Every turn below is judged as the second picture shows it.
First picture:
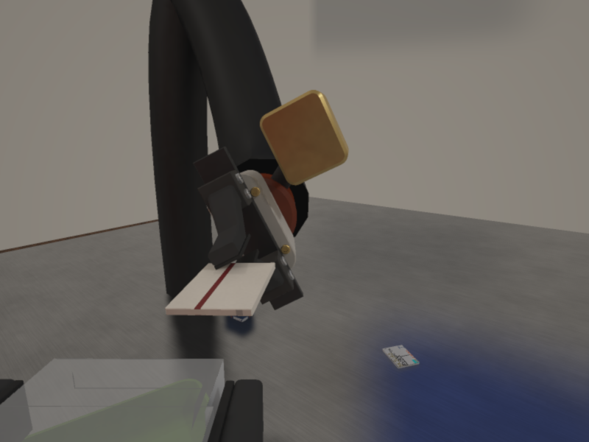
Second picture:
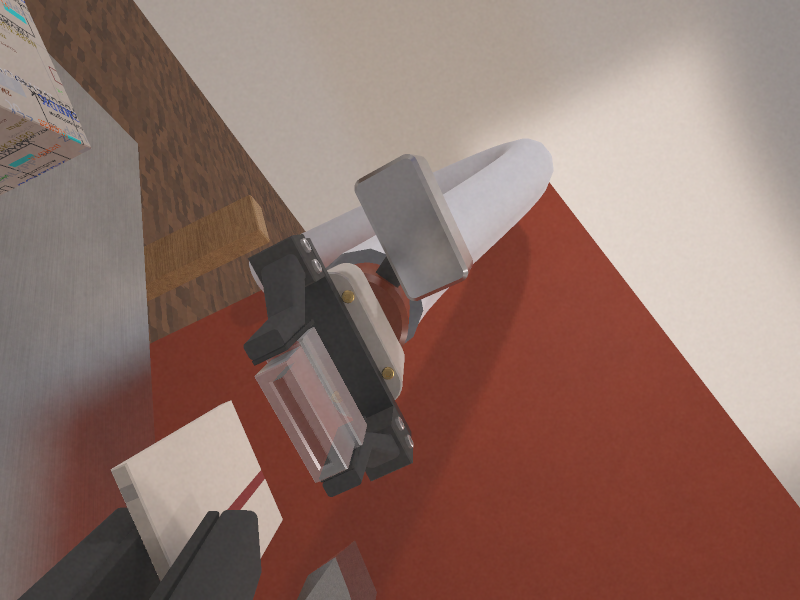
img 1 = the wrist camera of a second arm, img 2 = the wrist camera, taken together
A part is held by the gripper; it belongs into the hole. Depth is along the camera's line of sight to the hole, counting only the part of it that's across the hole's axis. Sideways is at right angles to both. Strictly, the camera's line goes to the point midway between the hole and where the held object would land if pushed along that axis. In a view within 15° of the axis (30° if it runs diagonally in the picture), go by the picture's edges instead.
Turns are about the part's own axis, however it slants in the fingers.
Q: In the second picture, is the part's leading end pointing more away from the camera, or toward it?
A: Away
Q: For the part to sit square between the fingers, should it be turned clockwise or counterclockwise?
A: Clockwise
